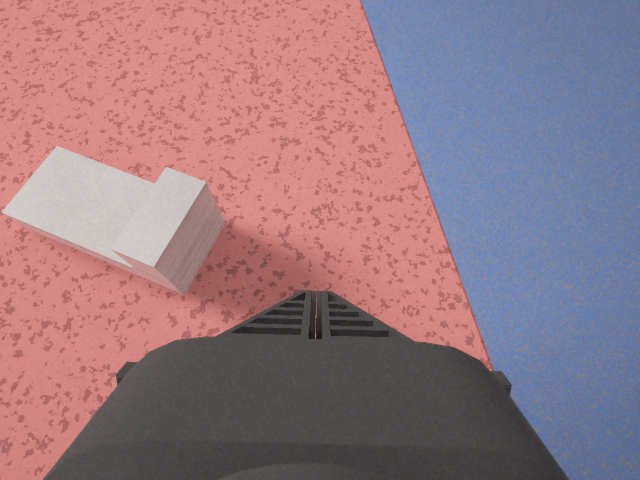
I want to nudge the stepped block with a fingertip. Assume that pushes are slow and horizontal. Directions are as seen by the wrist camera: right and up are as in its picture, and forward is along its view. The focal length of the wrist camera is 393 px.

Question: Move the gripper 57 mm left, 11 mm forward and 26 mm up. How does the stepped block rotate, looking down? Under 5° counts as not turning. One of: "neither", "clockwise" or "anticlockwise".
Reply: neither

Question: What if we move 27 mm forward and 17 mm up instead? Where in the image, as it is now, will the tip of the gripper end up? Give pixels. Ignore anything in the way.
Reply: (317, 248)

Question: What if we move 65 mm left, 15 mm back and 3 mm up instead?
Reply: (125, 293)

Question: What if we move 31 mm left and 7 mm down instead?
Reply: (235, 315)

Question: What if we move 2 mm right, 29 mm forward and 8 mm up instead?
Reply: (322, 268)

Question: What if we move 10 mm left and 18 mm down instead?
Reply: (290, 342)

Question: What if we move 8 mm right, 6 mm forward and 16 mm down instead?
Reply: (336, 335)

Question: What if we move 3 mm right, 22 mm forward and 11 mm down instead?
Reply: (324, 314)
